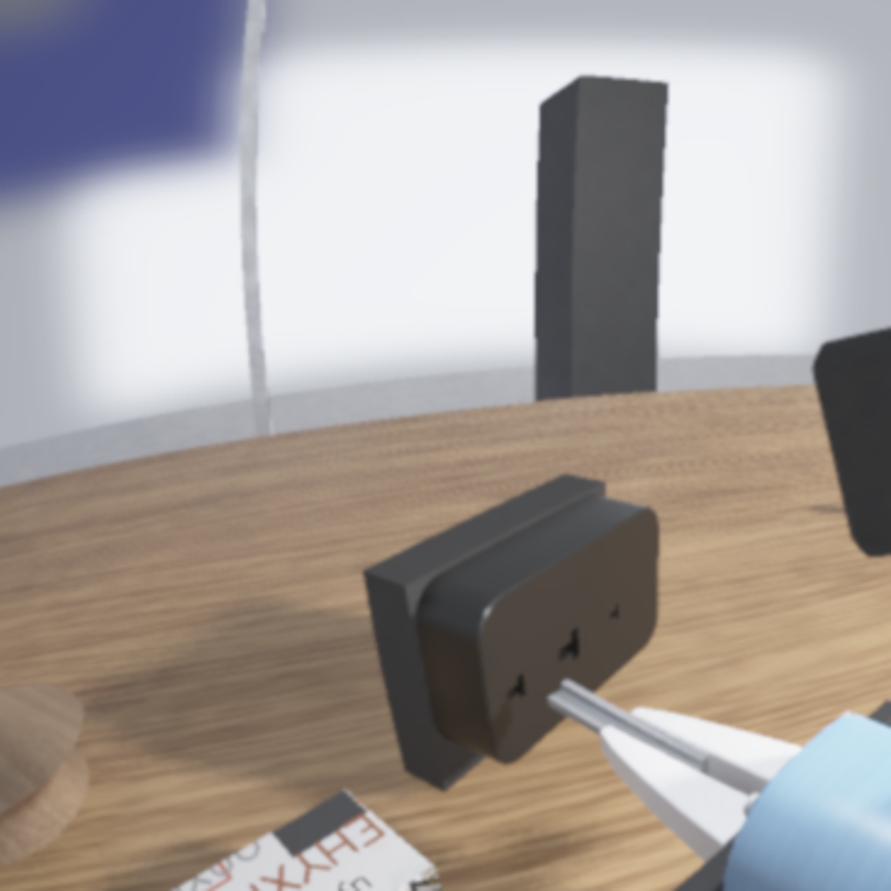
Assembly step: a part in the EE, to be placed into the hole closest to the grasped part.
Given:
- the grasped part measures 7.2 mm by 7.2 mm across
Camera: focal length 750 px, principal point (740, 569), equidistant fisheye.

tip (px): (558, 695)
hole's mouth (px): (516, 690)
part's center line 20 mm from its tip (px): (608, 725)
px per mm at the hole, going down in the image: 3.5
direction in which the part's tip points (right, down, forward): [-0.79, -0.28, 0.54]
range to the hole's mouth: 21.7 cm
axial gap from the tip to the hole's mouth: 15.2 mm
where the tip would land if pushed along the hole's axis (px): (515, 679)

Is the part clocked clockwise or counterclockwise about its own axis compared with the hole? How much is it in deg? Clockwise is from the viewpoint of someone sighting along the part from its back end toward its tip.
Hard to tell from this view: somewhere between 14.0° clockwise and 27.0° counterclockwise. A closer look or another angle would help.

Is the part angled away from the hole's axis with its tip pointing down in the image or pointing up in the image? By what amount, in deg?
up, 7.9°

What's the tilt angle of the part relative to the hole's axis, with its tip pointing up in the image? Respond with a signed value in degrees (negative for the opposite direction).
+7.9

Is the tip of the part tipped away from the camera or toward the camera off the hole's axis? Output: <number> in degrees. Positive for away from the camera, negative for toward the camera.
+11.2

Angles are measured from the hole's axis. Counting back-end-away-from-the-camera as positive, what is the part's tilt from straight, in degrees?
-11.2 degrees

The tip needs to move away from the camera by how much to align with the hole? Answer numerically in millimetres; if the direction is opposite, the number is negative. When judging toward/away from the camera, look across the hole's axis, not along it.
+2.2
